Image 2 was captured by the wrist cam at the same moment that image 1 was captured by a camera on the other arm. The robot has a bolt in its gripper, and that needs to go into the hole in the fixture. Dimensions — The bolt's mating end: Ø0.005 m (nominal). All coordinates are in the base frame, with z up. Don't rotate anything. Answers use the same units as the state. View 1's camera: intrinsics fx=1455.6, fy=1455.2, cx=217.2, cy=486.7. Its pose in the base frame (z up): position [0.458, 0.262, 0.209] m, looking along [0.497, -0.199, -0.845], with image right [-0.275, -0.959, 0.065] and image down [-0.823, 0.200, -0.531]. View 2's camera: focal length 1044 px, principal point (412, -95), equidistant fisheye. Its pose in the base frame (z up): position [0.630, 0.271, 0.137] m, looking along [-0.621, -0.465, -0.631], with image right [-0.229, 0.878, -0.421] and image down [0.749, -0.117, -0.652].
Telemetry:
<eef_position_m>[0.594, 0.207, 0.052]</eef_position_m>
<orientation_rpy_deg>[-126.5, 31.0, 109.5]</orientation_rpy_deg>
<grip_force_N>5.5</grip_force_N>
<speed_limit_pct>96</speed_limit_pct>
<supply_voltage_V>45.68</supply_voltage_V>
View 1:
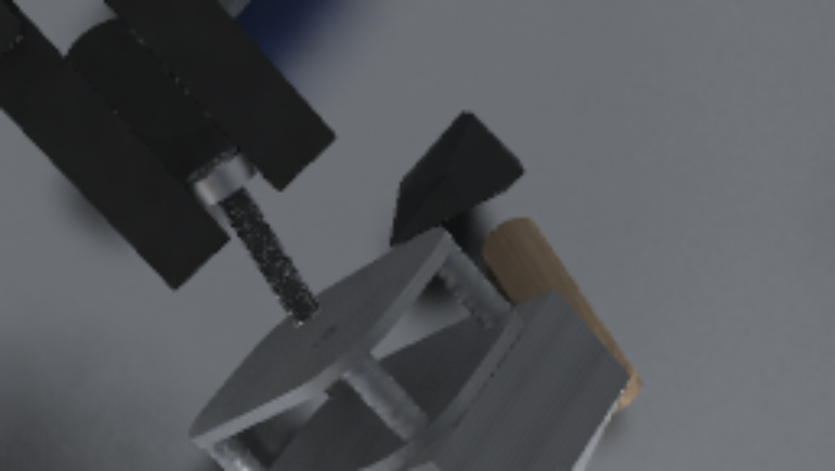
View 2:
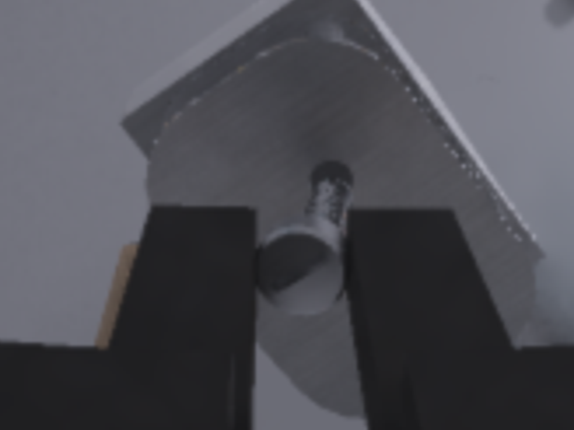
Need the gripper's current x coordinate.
0.594
